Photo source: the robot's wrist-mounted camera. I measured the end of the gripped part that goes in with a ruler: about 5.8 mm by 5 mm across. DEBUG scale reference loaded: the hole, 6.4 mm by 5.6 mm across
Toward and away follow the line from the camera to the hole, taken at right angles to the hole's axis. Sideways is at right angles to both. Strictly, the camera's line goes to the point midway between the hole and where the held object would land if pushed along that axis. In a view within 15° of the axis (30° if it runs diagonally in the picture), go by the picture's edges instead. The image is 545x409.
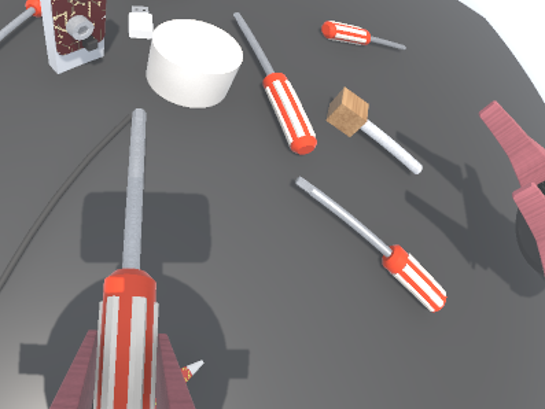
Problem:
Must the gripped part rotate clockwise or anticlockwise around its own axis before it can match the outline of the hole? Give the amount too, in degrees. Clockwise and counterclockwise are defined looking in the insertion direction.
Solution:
Hard to tell from this view: probably between 29° clockwise and 16° anticlockwise. A closer look or another angle would help.
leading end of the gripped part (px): (139, 112)
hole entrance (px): (83, 30)
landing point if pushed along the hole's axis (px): (63, 32)
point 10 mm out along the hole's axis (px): (92, 39)
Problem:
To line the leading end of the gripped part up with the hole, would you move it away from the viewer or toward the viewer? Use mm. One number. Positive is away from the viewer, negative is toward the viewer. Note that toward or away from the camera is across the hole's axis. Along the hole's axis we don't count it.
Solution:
8.9
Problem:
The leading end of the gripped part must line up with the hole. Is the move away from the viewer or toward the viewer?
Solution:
away
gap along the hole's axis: 69.3 mm
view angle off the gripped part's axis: 44°
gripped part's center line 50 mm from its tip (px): (133, 210)
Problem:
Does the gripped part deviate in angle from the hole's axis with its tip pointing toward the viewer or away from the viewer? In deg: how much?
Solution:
away, 26°
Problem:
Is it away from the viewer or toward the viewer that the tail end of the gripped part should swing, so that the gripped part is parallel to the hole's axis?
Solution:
away
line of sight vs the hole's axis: 44°
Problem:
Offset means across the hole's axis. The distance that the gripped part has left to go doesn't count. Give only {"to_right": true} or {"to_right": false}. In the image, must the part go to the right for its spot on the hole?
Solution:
{"to_right": true}
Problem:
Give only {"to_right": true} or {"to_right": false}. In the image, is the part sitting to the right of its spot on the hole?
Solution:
{"to_right": false}
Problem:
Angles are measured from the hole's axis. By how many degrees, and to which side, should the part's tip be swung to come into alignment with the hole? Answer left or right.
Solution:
27 degrees, left
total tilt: 37°
